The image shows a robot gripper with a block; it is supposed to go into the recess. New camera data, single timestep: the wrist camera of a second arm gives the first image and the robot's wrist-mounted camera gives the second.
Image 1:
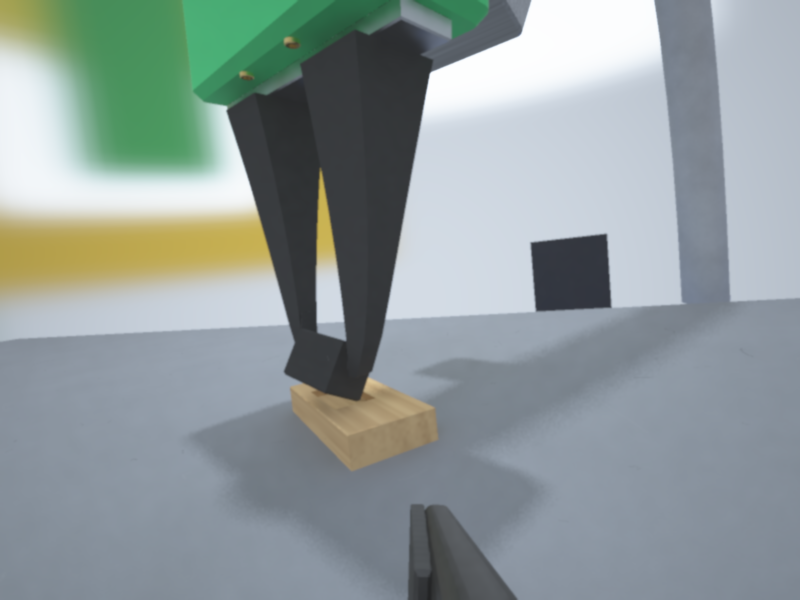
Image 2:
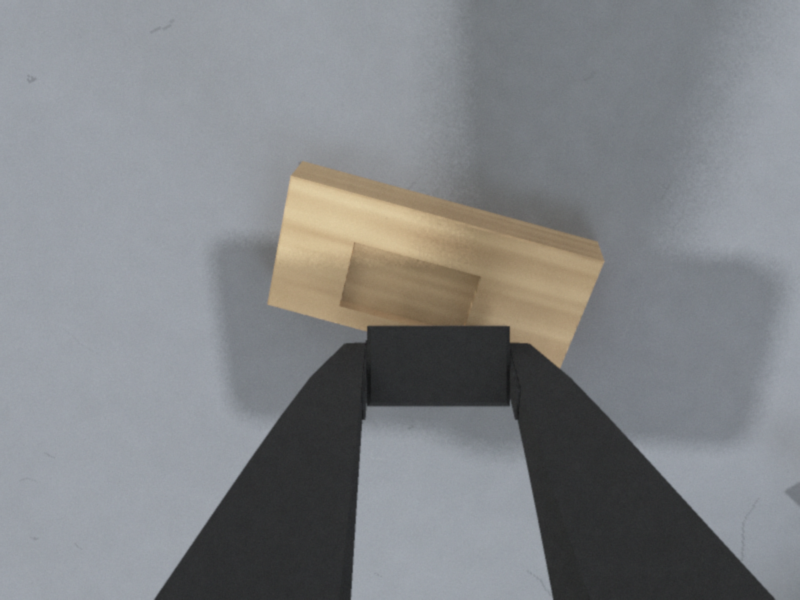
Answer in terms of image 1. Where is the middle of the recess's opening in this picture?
(341, 394)
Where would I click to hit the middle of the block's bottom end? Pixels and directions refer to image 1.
(319, 387)
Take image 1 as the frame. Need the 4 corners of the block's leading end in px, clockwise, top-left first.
(285, 374), (315, 382), (356, 401), (324, 393)
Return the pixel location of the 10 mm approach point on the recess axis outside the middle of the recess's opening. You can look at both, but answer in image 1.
(338, 373)
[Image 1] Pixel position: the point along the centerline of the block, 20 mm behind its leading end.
(336, 341)
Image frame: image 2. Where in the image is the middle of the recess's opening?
(408, 291)
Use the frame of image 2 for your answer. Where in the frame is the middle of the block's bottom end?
(434, 361)
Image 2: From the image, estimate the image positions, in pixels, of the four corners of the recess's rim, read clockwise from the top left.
(354, 242), (481, 276), (460, 339), (339, 306)
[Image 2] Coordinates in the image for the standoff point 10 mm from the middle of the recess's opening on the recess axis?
(404, 309)
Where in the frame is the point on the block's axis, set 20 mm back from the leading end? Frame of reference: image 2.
(438, 366)
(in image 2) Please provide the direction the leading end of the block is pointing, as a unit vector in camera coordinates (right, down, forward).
[0.00, 0.03, 1.00]
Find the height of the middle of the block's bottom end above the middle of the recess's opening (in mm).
8.7 mm
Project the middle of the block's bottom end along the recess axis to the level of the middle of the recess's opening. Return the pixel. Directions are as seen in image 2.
(436, 343)
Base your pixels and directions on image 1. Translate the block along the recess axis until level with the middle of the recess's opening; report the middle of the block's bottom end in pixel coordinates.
(322, 408)
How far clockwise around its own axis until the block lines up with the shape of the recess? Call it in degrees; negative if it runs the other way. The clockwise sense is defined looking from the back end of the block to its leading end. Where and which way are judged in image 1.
15
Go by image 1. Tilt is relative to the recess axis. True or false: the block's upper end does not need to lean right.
true
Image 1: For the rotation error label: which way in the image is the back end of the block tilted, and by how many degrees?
Right, 27°
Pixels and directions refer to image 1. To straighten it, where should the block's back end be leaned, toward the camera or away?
It should be leaned toward the camera.
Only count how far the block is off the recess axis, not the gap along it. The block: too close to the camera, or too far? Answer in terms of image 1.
Too close
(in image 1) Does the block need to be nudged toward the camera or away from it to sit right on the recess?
Away from it
